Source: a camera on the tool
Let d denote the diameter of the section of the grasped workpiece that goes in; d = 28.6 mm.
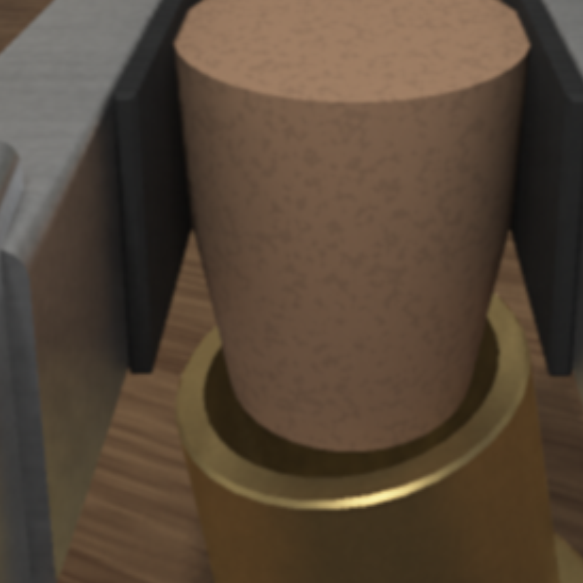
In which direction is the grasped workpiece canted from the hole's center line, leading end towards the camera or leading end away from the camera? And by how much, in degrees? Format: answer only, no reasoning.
Away, 1°
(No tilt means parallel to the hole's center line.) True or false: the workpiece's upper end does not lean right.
false
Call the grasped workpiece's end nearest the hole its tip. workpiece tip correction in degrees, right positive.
9
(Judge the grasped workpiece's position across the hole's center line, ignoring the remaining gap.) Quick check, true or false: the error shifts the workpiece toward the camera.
True
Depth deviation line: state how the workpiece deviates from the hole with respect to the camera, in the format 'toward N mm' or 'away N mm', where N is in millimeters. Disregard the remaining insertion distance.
toward 2.6 mm
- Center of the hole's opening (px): (350, 361)
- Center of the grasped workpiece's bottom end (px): (350, 361)
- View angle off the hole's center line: 53°
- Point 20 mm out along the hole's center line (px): (316, 178)
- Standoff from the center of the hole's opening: 2.0 mm
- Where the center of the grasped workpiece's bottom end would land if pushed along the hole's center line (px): (353, 379)
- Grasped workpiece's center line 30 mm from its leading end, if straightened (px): (296, 69)
